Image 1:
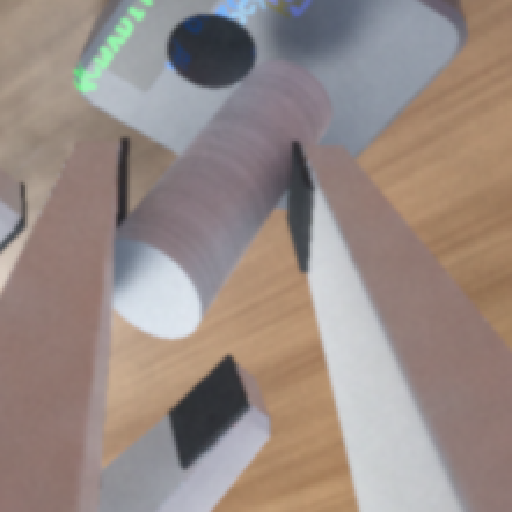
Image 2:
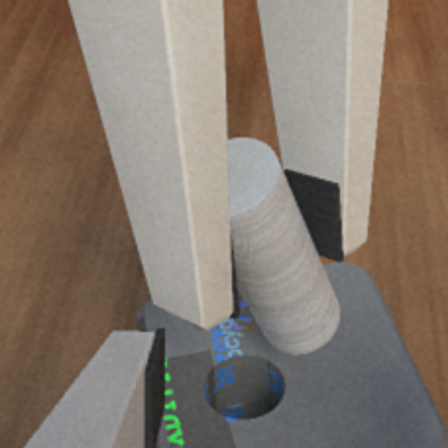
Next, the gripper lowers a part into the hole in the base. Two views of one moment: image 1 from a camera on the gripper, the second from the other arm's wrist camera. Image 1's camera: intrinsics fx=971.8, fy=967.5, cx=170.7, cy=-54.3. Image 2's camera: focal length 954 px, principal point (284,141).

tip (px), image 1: (287,101)
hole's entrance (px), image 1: (211,51)
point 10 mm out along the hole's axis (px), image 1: (205,84)
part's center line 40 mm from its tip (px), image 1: (172,255)
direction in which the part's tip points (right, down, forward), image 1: [0.48, -0.40, 0.78]
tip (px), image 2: (300,317)
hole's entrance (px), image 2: (244,386)
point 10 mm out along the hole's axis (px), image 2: (243,351)
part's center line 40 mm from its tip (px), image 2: (243,200)
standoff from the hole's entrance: 10 mm
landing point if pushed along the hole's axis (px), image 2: (300,352)
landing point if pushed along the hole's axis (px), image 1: (289,66)
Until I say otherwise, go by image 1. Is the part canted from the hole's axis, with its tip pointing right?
yes
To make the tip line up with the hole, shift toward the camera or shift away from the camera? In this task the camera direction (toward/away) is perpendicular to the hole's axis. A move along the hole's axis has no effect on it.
toward
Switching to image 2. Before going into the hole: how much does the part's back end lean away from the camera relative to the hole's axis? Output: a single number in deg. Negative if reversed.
-15
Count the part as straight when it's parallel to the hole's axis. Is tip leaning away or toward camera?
away
